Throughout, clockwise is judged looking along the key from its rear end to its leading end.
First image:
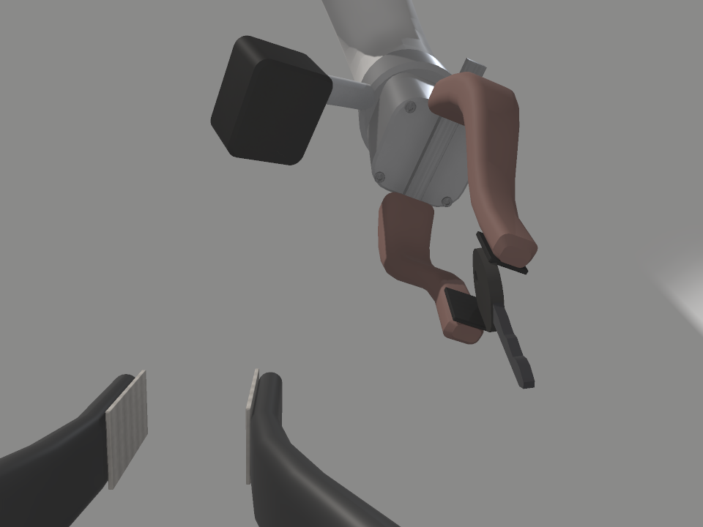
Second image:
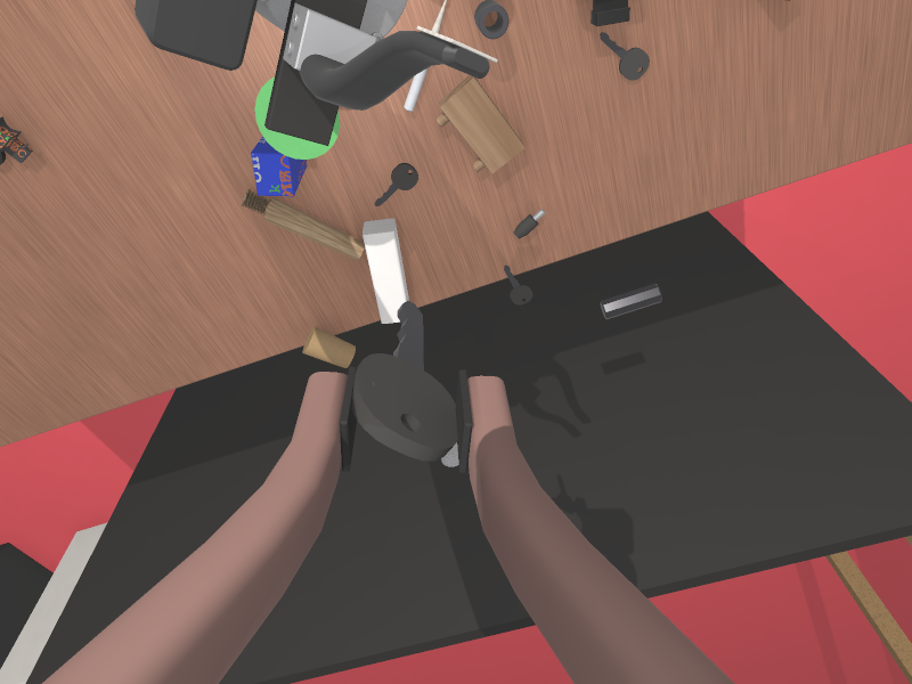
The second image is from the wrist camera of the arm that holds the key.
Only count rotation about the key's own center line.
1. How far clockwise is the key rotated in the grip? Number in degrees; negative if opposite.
+31
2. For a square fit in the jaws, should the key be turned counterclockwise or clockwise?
counterclockwise
